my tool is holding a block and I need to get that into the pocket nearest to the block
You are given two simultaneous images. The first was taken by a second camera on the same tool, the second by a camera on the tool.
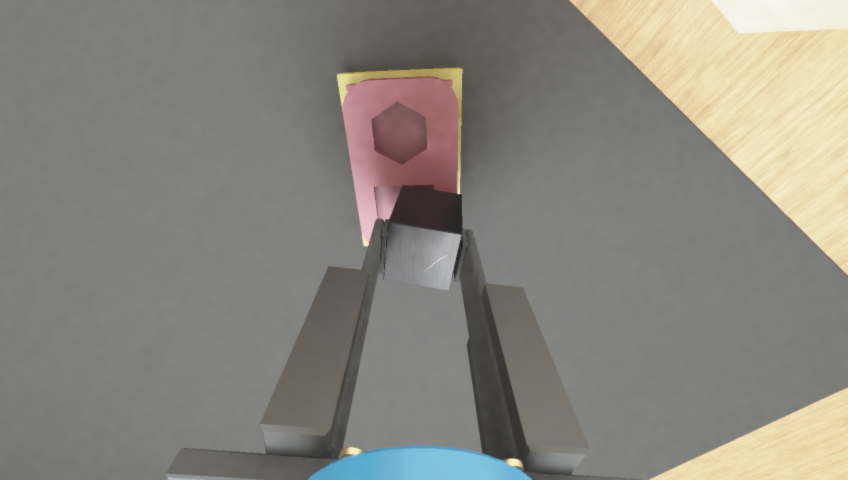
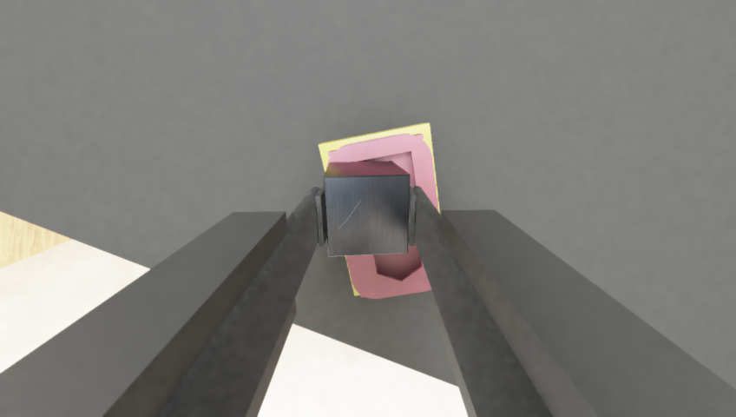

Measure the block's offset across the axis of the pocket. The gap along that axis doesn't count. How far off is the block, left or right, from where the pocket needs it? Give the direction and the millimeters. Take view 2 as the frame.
15 mm left
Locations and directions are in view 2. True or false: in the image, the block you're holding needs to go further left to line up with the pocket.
False
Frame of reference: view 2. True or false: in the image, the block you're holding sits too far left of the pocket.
True
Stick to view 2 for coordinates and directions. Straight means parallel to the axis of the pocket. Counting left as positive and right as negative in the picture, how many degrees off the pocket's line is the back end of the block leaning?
-5°
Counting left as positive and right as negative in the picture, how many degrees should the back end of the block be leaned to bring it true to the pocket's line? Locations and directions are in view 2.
5°
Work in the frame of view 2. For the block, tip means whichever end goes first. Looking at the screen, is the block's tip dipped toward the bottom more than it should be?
Yes
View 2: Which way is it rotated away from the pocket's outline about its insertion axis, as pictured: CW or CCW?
CW
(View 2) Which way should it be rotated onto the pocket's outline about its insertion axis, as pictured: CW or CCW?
CCW
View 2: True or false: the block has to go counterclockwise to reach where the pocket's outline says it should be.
True.
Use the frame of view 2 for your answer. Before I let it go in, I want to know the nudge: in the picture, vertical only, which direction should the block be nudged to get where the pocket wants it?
Up
